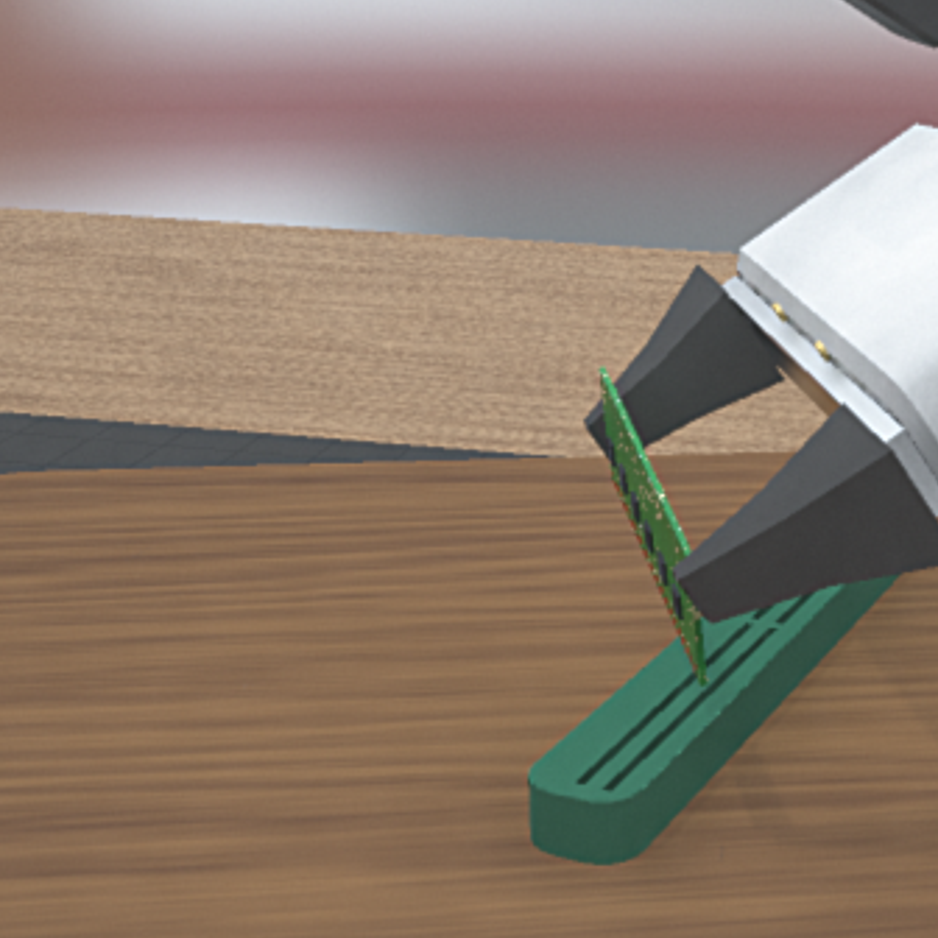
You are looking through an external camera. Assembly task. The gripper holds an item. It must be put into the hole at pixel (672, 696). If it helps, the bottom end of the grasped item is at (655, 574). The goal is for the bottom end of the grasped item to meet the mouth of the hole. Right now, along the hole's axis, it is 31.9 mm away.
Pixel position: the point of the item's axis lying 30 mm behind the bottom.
(643, 466)

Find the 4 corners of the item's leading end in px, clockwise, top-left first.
(614, 485), (620, 484), (705, 679), (697, 681)

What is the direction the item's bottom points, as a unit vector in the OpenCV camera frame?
[0.05, 0.85, 0.52]

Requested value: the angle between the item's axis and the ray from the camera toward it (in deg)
56°

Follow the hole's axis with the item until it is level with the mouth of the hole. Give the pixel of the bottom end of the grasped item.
(656, 694)

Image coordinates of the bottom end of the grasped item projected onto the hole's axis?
(672, 575)

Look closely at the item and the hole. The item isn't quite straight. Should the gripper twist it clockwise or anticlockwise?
clockwise

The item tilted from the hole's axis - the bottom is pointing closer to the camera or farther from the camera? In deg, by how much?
farther, 11°

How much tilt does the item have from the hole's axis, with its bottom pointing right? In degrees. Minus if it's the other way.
5

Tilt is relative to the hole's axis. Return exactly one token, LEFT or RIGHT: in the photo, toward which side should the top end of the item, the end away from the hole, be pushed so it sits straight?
RIGHT

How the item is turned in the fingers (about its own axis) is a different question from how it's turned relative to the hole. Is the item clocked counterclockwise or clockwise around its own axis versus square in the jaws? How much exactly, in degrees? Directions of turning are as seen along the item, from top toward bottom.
clockwise, 1°

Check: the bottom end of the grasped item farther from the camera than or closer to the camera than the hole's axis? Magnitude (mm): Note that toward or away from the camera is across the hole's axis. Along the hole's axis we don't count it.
farther, 1 mm
